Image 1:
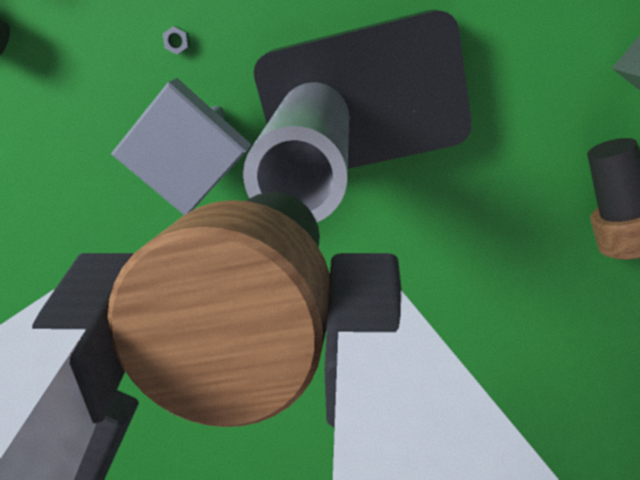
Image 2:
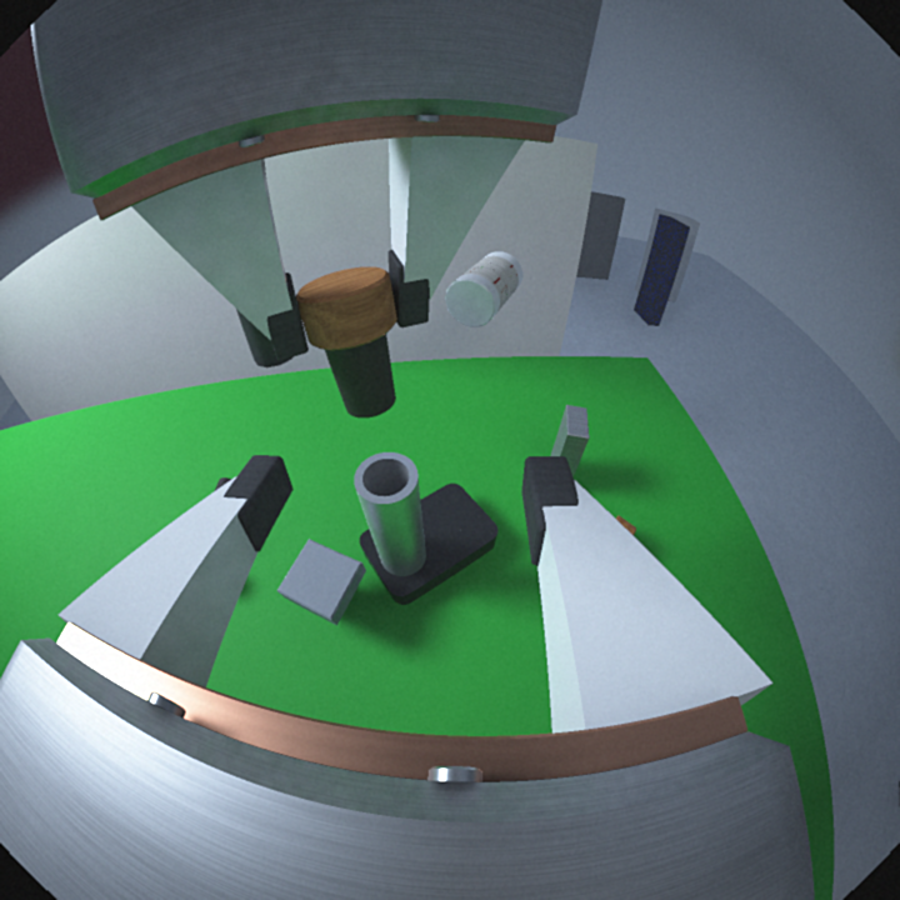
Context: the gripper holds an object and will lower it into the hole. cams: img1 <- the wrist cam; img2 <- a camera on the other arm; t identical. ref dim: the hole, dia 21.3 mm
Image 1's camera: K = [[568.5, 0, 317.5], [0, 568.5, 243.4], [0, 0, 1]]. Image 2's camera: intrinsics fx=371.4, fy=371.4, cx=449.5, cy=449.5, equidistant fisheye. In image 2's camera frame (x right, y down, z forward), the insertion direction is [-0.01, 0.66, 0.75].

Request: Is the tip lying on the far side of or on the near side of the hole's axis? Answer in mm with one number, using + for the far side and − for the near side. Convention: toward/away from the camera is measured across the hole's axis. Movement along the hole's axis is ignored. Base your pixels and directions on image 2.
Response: 1
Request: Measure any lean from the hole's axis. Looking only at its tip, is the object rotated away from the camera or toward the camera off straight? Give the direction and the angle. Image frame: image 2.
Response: Toward the camera, 6°
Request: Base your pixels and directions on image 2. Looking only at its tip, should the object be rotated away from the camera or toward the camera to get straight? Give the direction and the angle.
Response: Away from the camera, 6°
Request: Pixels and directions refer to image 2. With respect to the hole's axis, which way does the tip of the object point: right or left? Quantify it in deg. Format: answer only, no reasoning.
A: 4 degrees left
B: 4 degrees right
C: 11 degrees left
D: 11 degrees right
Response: B
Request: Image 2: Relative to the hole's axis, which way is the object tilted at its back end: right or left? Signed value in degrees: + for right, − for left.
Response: -4
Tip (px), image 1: [274, 236]
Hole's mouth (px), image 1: [295, 177]
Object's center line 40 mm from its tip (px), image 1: [223, 317]
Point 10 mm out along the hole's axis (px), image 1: [291, 189]
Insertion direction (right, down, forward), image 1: [0.06, -0.40, 0.91]
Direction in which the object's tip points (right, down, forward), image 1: [0.11, -0.30, 0.95]
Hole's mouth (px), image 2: [385, 476]
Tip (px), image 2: [370, 401]
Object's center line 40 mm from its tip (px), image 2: [345, 298]
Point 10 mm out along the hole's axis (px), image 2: [382, 462]
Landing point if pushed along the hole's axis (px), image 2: [385, 475]
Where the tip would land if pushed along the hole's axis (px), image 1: [294, 174]
